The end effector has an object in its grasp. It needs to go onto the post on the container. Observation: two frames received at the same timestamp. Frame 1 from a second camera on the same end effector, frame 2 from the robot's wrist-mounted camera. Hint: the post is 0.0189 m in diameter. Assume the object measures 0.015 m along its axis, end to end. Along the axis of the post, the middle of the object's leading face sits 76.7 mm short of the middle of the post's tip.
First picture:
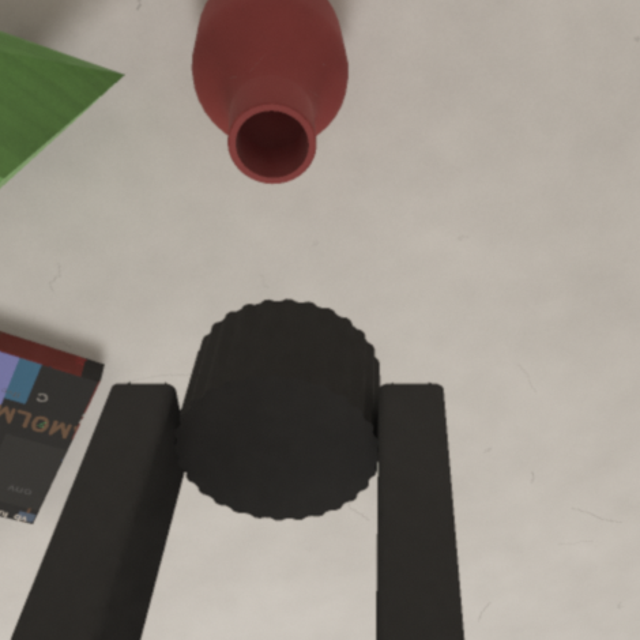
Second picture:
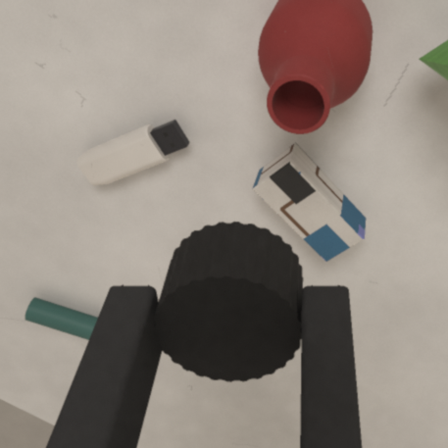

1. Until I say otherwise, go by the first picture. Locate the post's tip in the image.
[272, 145]

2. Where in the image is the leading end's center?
[289, 373]

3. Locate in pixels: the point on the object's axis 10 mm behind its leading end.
[281, 423]

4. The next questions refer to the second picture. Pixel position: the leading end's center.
[236, 275]

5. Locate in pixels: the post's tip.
[298, 105]

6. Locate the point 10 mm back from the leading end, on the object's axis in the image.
[231, 311]

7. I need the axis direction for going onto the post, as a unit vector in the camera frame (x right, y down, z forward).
[0.12, -0.59, 0.80]

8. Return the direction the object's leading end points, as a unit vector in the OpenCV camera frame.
[0.00, -0.59, 0.81]

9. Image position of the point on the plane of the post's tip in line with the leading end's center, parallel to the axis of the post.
[292, 108]

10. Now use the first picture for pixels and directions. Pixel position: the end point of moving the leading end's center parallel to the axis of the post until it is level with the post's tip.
[280, 140]

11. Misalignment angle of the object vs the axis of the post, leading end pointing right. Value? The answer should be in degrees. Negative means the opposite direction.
7

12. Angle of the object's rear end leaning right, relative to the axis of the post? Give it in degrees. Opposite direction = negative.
-7

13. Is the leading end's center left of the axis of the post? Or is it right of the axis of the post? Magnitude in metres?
0.0017 m right

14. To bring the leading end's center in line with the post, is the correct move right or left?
left

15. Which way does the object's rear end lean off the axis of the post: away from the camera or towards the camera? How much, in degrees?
0°

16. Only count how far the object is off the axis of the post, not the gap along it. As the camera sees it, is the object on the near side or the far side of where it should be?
the near side
